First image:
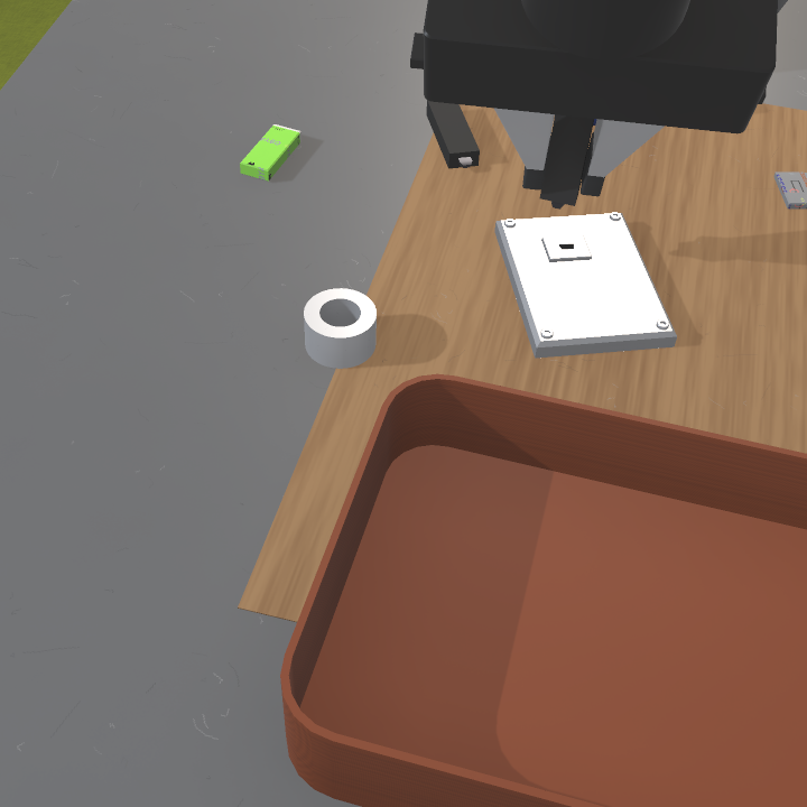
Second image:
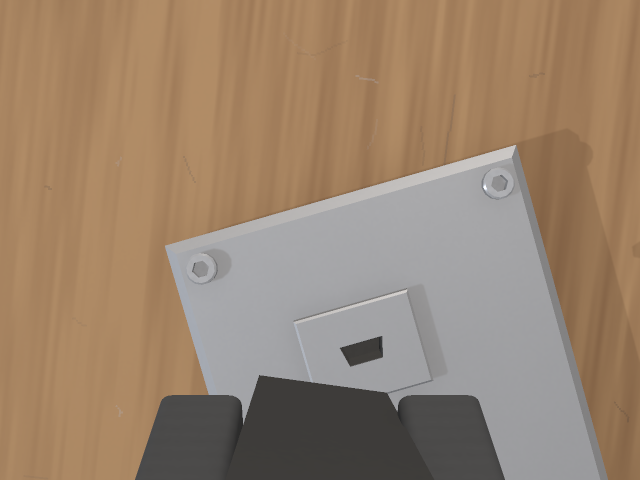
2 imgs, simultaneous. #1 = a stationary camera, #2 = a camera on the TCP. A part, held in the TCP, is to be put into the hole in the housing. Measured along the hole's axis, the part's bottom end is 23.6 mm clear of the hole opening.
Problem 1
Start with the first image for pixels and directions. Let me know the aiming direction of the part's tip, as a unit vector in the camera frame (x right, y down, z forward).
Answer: [-0.07, 0.69, 0.72]

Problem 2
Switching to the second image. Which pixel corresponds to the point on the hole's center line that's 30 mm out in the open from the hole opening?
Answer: (380, 402)

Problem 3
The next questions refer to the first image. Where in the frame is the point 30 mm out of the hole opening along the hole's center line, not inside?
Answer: (576, 194)

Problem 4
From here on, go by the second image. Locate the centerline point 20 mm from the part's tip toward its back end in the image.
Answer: (321, 459)

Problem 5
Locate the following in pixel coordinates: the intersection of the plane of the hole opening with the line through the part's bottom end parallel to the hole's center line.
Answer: (317, 367)

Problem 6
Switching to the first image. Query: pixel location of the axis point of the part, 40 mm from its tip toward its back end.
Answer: (572, 129)

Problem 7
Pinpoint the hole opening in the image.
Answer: (566, 246)

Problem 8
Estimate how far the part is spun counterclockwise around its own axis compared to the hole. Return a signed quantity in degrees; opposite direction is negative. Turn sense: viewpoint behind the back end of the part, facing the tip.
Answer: -24

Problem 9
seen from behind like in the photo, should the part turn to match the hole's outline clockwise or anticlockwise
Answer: anticlockwise

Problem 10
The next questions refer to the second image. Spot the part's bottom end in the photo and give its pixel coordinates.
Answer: (316, 408)

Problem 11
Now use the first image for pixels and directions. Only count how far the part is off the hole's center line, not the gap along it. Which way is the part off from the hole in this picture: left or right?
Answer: left

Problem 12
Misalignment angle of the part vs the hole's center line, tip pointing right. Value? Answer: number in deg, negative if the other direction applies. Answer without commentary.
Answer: -1

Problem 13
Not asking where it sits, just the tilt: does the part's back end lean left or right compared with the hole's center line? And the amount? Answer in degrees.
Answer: Right, 1°

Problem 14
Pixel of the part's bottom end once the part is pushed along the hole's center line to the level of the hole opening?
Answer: (549, 248)

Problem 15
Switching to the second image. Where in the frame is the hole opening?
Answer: (363, 351)

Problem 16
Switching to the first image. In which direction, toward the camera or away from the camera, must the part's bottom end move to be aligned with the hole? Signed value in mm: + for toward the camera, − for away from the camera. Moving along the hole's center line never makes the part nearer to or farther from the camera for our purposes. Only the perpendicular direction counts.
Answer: -3.2

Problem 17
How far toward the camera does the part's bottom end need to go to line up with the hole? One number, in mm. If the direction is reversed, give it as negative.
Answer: -3.2

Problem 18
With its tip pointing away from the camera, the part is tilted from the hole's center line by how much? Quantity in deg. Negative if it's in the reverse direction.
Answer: -2

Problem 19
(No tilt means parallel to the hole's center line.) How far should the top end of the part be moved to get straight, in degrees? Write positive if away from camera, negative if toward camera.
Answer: -2°

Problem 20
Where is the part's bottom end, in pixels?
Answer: (556, 207)

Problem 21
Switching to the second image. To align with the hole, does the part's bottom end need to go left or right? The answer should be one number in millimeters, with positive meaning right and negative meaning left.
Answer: 7.9

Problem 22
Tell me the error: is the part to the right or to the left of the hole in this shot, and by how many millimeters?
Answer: To the left, 7.9 millimeters
